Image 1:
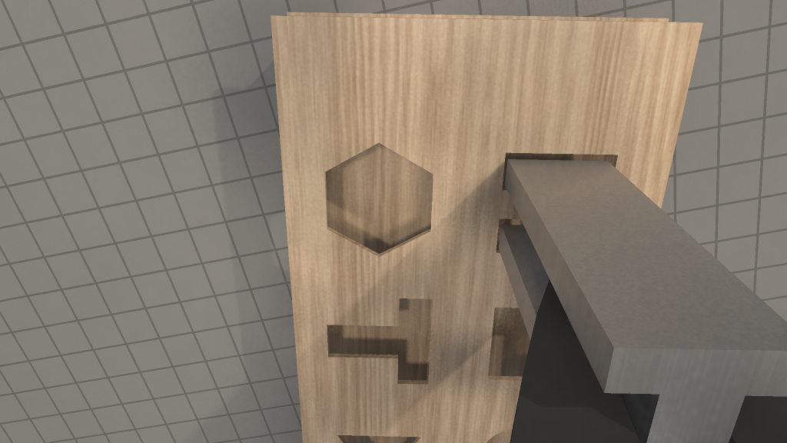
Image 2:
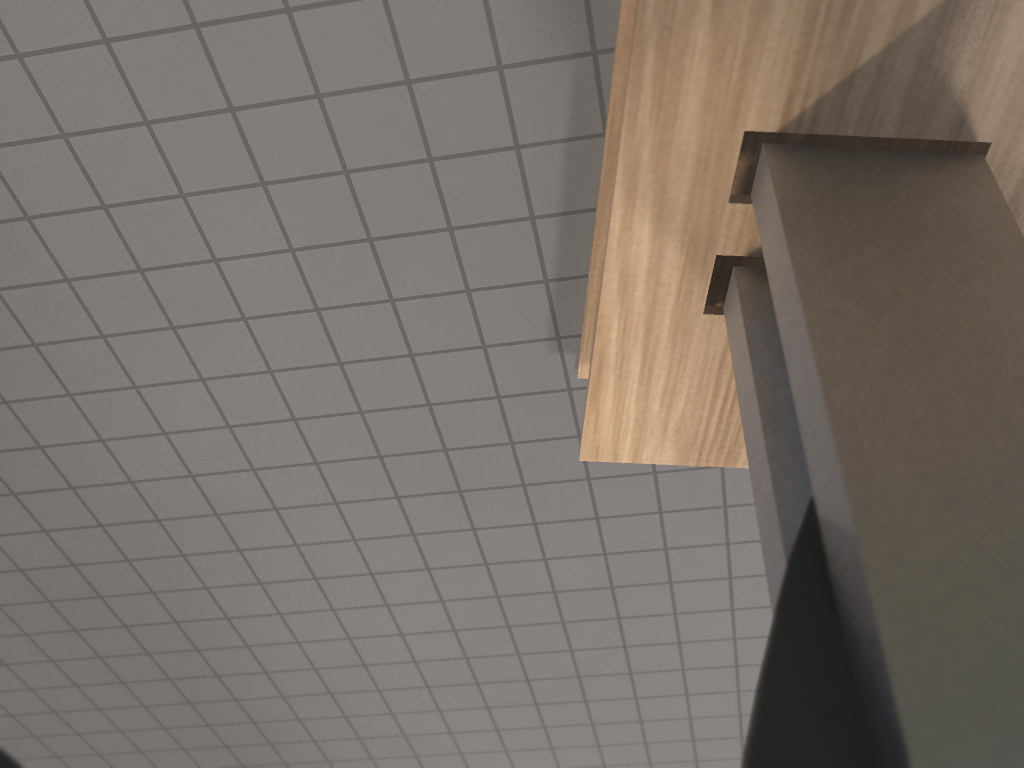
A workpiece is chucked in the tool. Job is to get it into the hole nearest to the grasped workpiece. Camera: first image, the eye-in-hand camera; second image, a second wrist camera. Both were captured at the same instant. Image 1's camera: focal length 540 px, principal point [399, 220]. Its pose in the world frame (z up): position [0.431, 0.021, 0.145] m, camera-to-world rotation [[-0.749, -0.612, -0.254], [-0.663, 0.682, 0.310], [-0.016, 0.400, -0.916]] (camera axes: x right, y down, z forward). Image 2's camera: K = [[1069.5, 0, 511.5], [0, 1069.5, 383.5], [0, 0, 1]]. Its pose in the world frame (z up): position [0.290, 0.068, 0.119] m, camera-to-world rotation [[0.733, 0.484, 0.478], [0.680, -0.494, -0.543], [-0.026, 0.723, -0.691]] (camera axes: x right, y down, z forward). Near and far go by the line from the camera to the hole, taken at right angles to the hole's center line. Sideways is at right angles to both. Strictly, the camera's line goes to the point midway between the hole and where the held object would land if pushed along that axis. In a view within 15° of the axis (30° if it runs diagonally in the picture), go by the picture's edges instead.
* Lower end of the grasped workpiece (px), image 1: [551, 206]
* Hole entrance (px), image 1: [554, 205]
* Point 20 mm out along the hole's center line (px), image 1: [577, 240]
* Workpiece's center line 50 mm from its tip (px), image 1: [625, 322]
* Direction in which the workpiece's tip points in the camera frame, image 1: [0.01, -0.41, 0.91]
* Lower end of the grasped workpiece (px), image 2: [844, 236]
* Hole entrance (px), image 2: [836, 234]
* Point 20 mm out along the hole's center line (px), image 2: [871, 354]
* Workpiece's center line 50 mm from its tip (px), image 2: [954, 602]
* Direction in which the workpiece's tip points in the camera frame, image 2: [0.03, -0.72, 0.70]
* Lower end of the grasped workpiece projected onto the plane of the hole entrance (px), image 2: [843, 234]
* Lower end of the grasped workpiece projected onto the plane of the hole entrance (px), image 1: [550, 205]

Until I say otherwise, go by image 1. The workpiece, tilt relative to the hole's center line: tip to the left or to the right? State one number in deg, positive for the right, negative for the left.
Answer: 0

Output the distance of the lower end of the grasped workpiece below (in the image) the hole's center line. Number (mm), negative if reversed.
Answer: 0.0

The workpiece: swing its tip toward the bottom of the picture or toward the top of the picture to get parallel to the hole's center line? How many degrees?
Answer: Down, 1°

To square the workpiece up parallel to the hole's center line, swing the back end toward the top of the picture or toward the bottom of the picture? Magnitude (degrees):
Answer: Up, 1°
